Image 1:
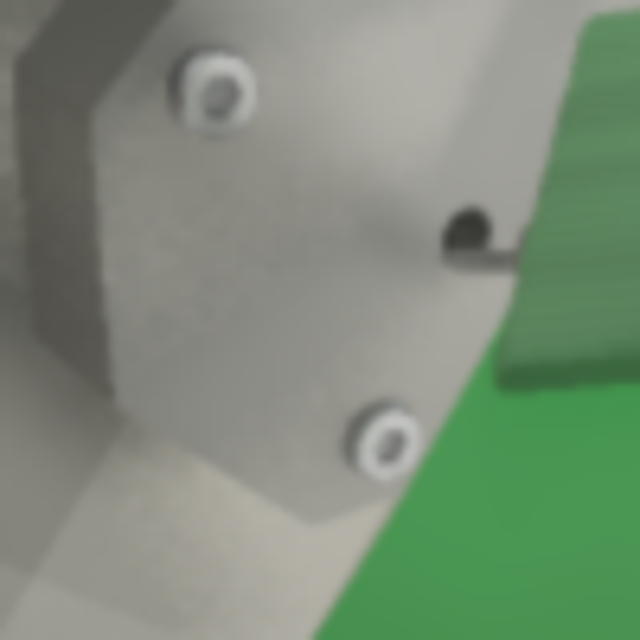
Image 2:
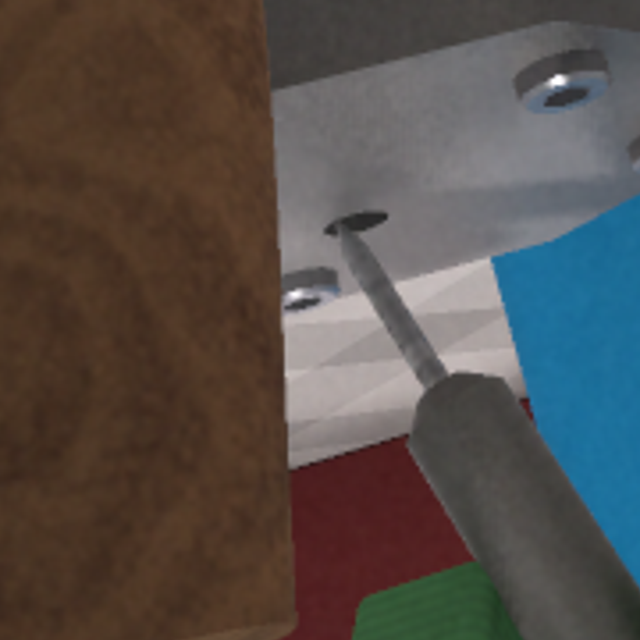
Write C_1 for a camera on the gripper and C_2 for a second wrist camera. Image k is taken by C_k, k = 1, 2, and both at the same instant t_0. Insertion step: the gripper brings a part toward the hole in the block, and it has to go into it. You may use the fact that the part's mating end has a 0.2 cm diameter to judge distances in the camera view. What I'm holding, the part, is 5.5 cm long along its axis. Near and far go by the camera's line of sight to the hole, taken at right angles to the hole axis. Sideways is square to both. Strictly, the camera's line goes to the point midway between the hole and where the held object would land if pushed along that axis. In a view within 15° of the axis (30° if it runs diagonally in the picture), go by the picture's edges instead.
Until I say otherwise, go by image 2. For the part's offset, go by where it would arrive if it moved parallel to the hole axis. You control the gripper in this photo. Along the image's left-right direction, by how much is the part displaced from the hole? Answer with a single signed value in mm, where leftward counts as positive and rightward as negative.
+1 mm
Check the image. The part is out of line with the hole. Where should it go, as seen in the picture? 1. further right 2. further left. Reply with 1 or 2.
1
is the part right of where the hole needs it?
no
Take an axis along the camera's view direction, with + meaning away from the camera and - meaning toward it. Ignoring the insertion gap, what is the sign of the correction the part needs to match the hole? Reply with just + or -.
+
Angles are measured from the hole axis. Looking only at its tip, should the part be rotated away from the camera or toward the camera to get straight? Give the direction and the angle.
Toward the camera, 7°
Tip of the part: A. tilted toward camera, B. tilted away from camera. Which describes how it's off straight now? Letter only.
B
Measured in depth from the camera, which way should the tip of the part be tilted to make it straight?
Toward the camera
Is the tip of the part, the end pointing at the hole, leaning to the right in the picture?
No
